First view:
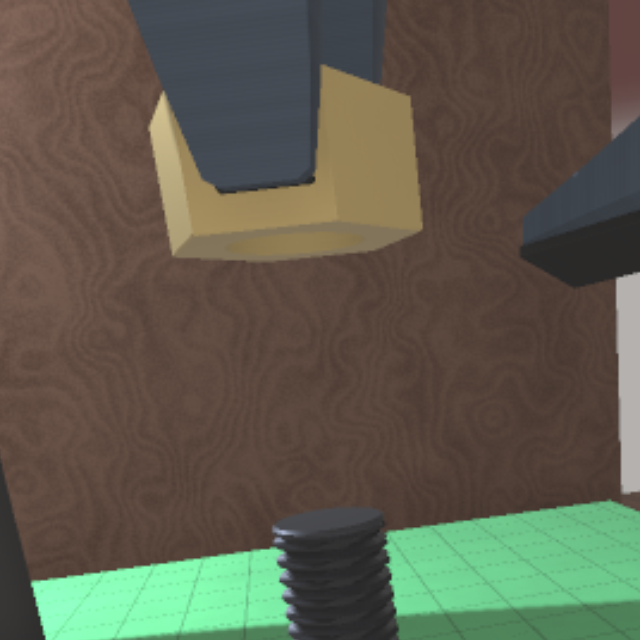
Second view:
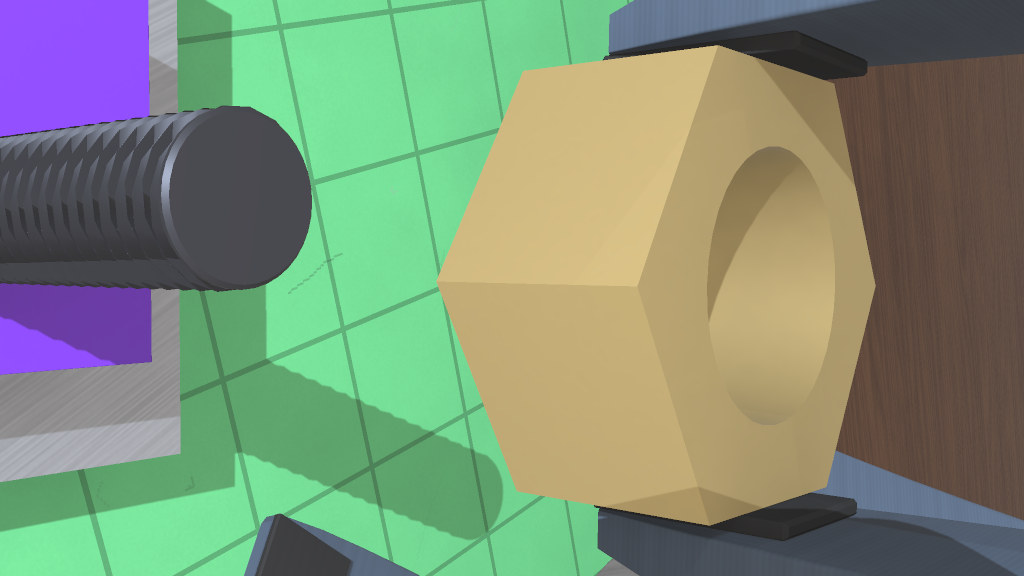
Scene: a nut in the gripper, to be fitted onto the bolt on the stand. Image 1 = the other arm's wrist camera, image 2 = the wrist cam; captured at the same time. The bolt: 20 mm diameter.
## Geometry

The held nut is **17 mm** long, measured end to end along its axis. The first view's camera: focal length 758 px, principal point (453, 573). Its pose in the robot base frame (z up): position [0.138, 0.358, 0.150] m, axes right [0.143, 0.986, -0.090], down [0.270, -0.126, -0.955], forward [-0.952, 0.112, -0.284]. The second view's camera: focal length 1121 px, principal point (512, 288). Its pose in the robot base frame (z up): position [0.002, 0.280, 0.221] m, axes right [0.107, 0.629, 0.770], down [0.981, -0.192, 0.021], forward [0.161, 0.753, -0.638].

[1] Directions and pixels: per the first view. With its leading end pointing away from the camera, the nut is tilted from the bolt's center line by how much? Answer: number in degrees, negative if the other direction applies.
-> 0.0

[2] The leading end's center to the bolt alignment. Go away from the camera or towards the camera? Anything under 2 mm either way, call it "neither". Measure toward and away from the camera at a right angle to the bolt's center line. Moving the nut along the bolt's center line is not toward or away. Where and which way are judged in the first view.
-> away

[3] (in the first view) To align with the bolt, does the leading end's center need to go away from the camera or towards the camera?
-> away

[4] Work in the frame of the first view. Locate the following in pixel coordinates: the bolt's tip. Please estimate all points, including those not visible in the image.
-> (328, 518)

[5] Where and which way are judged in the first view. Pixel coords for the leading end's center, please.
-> (296, 244)

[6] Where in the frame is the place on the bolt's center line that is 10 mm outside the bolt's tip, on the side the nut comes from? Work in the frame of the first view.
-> (320, 460)

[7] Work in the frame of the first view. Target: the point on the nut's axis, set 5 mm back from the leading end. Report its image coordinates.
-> (291, 206)

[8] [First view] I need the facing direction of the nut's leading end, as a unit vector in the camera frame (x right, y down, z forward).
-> [0.09, 0.95, 0.28]

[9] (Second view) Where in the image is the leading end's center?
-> (587, 281)

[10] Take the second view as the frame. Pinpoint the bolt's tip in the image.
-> (244, 198)

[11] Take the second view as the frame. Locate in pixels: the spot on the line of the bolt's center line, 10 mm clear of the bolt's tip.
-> (306, 195)

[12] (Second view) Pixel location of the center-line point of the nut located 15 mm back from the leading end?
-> (752, 285)

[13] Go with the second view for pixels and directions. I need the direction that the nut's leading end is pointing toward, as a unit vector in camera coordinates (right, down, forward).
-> [-0.77, -0.02, 0.64]

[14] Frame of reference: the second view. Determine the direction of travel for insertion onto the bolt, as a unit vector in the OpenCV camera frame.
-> [-0.77, -0.02, 0.64]

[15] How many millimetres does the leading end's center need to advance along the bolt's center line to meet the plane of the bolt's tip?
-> 42 mm

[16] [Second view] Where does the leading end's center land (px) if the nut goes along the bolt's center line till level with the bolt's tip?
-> (265, 275)

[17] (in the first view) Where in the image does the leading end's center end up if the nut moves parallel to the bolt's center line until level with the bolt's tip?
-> (335, 528)

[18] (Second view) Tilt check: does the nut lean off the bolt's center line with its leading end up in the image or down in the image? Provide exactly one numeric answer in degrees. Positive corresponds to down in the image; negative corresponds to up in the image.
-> 0.0

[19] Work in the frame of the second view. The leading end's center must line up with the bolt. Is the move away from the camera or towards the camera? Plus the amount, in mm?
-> towards, 3 mm

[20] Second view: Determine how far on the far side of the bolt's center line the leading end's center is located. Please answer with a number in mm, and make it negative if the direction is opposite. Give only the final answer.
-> +3
